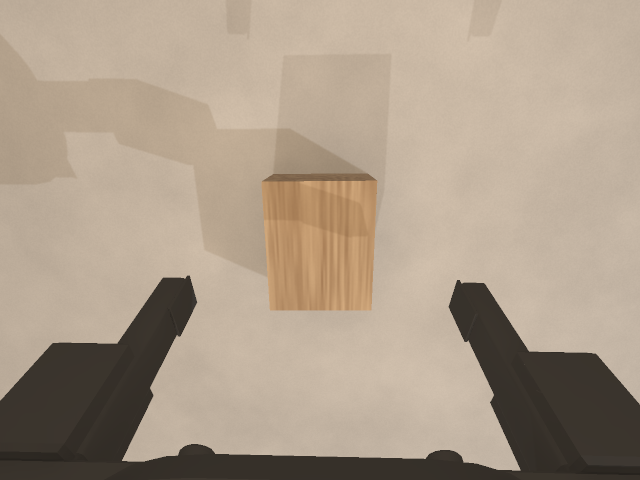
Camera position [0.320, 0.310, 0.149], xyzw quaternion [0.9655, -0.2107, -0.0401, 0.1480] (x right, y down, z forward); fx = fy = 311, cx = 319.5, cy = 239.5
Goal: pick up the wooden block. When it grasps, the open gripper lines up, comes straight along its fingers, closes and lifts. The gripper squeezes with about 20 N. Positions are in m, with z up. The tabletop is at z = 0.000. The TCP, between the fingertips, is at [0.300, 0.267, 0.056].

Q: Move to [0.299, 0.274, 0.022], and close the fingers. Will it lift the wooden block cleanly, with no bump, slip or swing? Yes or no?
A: Yes

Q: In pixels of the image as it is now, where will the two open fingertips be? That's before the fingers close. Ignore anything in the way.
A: [215, 241] and [415, 244]

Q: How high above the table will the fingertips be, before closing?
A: 0.022 m
